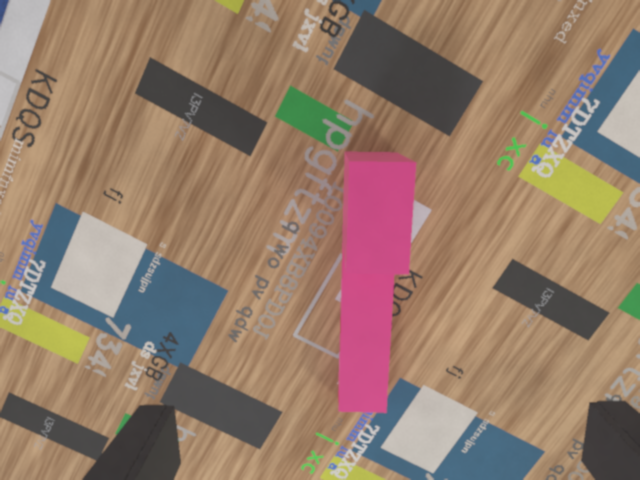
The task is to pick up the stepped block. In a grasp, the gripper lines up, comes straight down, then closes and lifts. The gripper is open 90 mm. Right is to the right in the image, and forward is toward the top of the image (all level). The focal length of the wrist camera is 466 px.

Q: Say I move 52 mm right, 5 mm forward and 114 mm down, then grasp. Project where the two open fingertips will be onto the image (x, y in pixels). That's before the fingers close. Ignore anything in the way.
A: [369, 261] and [568, 258]

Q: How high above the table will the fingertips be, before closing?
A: 26 mm

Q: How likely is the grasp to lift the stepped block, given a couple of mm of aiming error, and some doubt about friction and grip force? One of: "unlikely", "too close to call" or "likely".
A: unlikely
